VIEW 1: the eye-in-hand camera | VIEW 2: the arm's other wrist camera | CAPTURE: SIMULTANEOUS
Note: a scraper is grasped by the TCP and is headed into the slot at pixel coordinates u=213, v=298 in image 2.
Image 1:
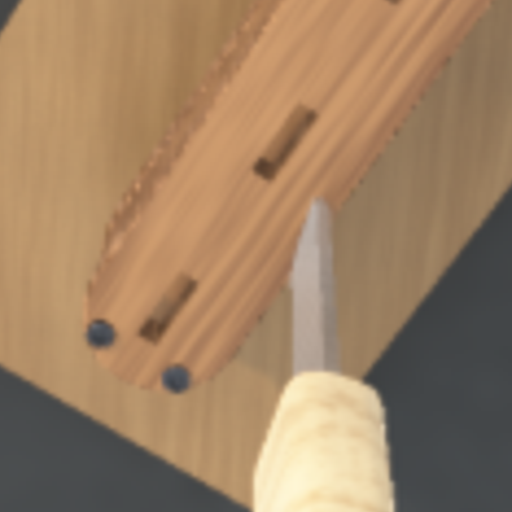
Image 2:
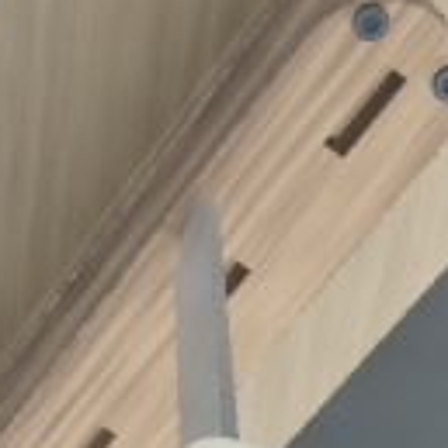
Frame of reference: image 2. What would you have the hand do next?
Tilt the scraper's tail end 2° to the right, pivoting on its tip. Turn it 15° clockwise, as seen from its tail end. Shift the scraper 1 mm to the right and 13 mm away from the viewer. Then push it straight in.
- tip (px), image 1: (309, 220)
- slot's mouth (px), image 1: (285, 142)
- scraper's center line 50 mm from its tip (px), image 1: (315, 364)
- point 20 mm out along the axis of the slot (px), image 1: (280, 194)
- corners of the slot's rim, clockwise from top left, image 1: (298, 101), (319, 115), (271, 183), (250, 170)
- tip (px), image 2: (194, 218)
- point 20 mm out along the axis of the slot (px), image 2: (224, 363)
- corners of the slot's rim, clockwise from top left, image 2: (231, 257), (251, 270), (196, 338), (176, 325)
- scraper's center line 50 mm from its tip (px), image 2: (205, 405)
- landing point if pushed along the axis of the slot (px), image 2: (194, 217)
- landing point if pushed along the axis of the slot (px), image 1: (309, 219)
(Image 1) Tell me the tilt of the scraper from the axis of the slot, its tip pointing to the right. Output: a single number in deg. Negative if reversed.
-2
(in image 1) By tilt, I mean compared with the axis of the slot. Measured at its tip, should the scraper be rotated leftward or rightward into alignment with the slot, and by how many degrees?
Rightward, 2°
